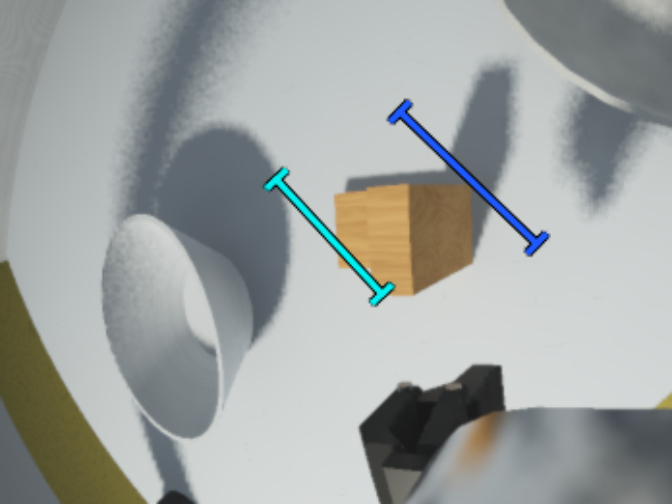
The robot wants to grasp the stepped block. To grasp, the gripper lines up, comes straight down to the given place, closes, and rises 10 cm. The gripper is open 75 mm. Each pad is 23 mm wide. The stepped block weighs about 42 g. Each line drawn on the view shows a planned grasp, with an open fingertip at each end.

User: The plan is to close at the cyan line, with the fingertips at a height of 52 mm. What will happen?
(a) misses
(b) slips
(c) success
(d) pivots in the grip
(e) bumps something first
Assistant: e
